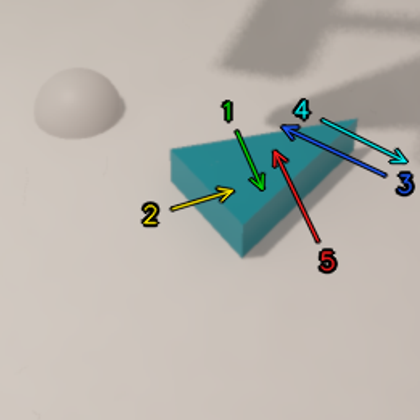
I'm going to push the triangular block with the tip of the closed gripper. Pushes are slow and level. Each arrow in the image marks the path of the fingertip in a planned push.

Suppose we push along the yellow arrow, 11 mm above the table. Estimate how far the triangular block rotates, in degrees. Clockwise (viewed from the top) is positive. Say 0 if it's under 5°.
0
